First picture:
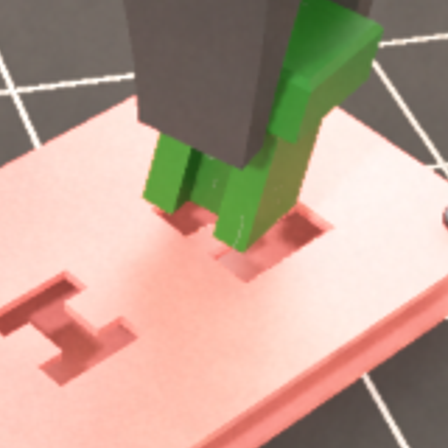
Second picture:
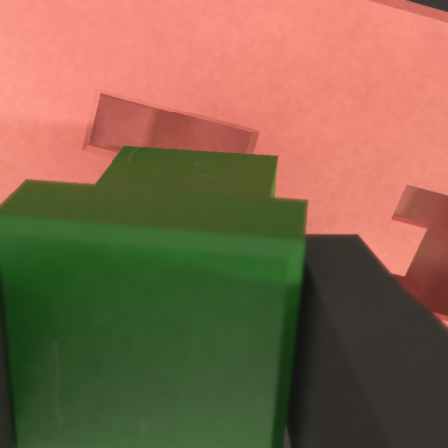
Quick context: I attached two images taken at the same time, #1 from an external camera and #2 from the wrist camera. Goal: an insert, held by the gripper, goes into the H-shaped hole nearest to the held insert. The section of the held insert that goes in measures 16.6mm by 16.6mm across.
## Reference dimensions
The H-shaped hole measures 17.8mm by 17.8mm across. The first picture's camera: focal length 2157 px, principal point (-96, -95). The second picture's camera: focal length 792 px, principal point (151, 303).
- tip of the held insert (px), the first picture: (218, 204)
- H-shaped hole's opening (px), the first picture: (242, 218)
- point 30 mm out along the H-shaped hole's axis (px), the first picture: (271, 55)
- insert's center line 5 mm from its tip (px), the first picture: (226, 176)
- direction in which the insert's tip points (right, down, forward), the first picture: [-0.16, 0.86, 0.48]
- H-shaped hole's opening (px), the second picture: (157, 186)
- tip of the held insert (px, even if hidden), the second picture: (198, 220)
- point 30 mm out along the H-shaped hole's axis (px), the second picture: (142, 321)
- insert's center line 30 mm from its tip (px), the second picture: (143, 358)
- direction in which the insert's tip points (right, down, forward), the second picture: [0.20, -0.46, 0.87]
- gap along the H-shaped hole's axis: 5 mm
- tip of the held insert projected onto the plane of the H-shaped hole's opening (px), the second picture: (198, 203)
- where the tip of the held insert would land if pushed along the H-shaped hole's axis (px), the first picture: (214, 230)

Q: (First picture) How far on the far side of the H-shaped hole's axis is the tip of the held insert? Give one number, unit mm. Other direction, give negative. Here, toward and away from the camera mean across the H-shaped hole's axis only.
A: -4

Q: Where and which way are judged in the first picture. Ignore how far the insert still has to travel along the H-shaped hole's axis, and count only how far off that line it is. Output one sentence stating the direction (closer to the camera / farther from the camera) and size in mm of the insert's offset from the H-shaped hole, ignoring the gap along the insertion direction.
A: The insert is 4 mm closer to the camera.

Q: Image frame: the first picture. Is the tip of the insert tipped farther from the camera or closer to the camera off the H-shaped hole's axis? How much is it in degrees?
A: closer, 7°

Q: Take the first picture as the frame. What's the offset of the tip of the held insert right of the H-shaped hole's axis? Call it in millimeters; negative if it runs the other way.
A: -4

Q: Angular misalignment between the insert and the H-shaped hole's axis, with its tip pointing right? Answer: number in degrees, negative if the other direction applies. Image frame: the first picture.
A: -6

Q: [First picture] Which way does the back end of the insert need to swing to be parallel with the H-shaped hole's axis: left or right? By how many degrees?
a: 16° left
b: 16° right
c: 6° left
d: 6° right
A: c

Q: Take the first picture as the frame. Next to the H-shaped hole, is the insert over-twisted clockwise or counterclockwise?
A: counterclockwise

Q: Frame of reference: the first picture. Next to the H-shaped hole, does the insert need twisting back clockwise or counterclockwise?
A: clockwise
